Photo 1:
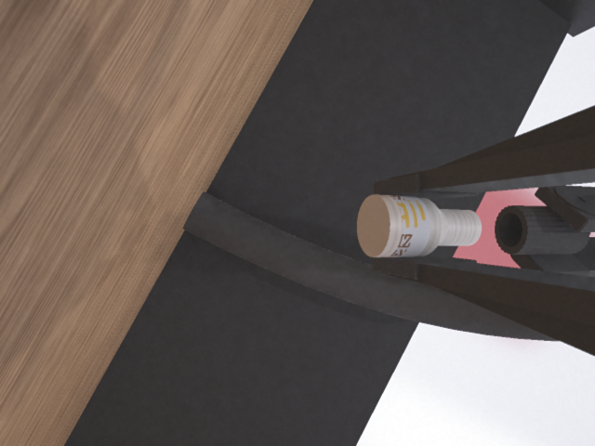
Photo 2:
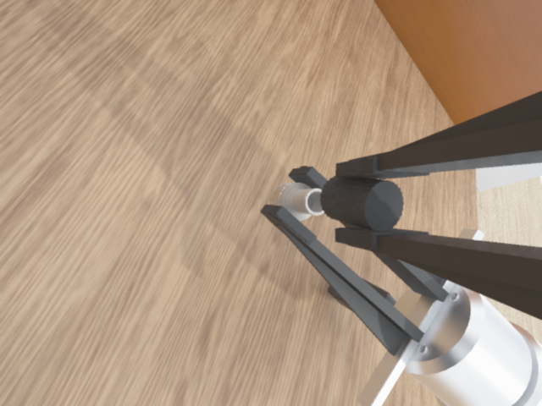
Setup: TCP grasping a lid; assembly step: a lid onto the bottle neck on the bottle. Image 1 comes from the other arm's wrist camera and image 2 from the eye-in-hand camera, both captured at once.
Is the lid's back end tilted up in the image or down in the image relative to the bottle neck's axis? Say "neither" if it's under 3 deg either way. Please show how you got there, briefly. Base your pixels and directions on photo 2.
Leading end at x=338, y=197
20 mm back along its center line: x=375, y=204
If it were straight, that would be at x=369, y=197
The difference has a component of 7.8 px down in the image
At about 2.98 px/mm, that's 7.8 / 2.98 = 2.6 mm
Its back end leans asin(2.6 / 20) = 7° that way, so its leading end points up in the image
Answer: down
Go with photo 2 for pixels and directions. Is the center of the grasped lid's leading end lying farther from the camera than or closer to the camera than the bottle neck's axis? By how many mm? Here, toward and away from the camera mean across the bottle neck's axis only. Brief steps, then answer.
Photo 2: leading end at x=338, y=197, bottle neck at x=317, y=201
Photo 1: leading end at x=510, y=229, bottle neck at x=468, y=227
Let g be the gap along the axis, d the offset away from photo 2's camera, and s the offset downward in photo 2
s ≈ -1.8 mm
In photo 2 it looks 8.1 mm out along the axis: 0.45 g + 0.89 d + 0.01 s = 8.1
In photo 1 it looks 13.6 mm out along the axis: 0.72 g + 0.53 d + 0.44 s = 13.6
Solving: g = 21.1 mm, d = -1.6 mm
Answer: closer, 1.6 mm
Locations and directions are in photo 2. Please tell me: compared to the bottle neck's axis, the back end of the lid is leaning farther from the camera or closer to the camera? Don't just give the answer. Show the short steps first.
Leading end at x=338, y=197
20 mm back along its center line: x=375, y=204
If it were straight, that would be at x=369, y=197
The difference has a component of 6.9 px farther from the camera
At about 2.54 px/mm, that's 6.9 / 2.54 = 2.7 mm
Its back end leans asin(2.7 / 20) = 8° that way, so its leading end points closer to the camera
Answer: farther
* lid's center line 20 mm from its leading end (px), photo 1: x=559, y=230
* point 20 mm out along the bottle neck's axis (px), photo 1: x=513, y=228
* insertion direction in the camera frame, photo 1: [-0.93, -0.02, -0.37]
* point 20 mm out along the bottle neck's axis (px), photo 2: x=340, y=202
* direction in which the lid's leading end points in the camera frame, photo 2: [-0.46, -0.14, 0.88]
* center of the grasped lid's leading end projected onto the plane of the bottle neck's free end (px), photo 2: x=313, y=197
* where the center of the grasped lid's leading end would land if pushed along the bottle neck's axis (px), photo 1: x=463, y=229
